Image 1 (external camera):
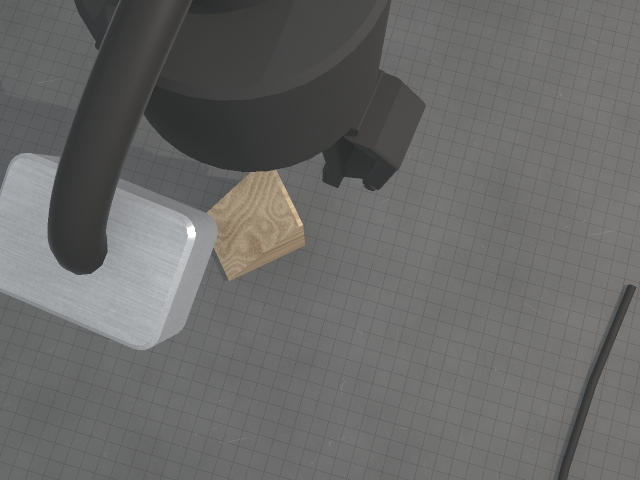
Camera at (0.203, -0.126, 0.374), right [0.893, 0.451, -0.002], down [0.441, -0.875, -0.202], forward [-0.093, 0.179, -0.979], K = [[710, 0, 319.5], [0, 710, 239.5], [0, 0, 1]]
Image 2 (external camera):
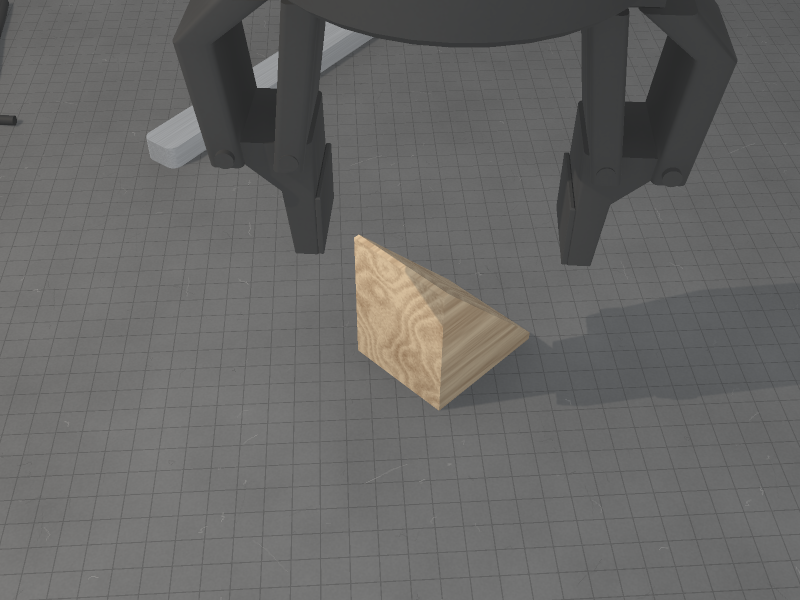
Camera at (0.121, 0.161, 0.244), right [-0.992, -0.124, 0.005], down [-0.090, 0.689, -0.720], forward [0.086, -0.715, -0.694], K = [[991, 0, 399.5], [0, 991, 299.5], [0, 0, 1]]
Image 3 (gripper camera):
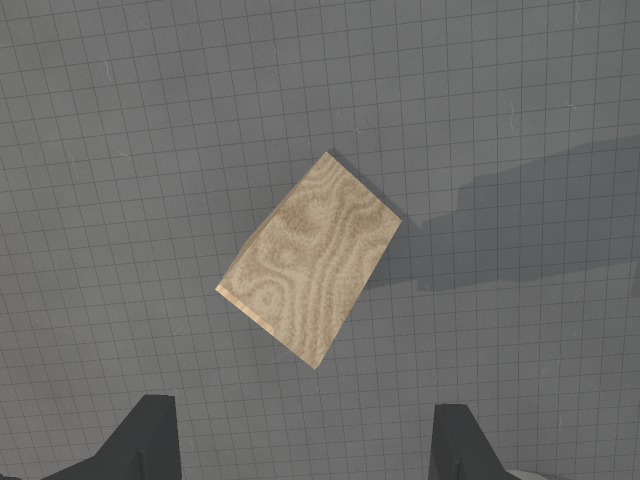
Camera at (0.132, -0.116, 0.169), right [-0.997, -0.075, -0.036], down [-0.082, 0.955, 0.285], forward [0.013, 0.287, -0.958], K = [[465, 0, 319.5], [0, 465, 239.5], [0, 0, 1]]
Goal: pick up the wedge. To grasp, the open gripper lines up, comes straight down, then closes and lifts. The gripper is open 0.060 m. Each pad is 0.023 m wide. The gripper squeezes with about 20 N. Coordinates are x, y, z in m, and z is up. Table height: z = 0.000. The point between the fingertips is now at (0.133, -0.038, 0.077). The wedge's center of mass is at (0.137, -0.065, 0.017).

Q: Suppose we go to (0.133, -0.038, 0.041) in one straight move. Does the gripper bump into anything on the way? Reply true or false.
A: false
